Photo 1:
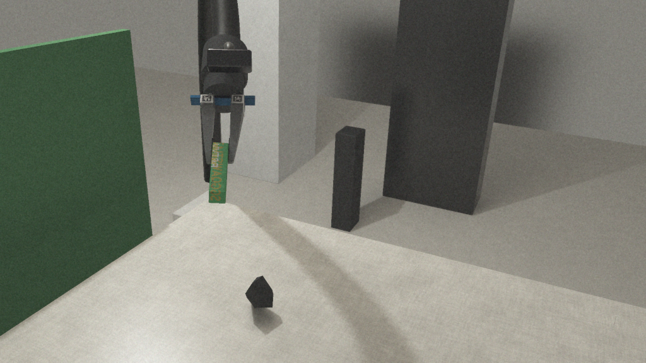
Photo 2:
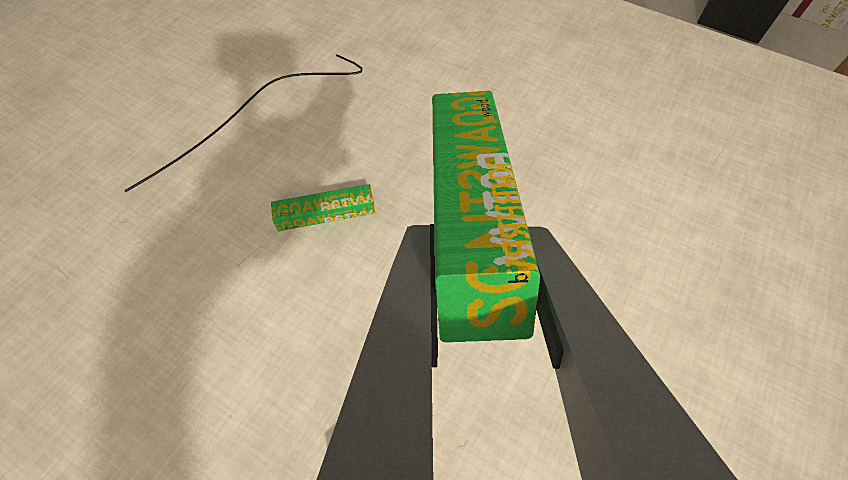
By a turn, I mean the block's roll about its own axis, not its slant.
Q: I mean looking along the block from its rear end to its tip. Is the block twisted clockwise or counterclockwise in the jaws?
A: counterclockwise
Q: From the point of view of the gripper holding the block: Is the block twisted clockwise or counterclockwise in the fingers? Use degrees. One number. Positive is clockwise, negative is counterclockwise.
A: -5
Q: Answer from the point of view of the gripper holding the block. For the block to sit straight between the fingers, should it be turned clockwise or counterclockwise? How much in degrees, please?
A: clockwise, 5 degrees
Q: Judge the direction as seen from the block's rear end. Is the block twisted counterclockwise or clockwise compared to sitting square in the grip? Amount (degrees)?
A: counterclockwise, 5 degrees
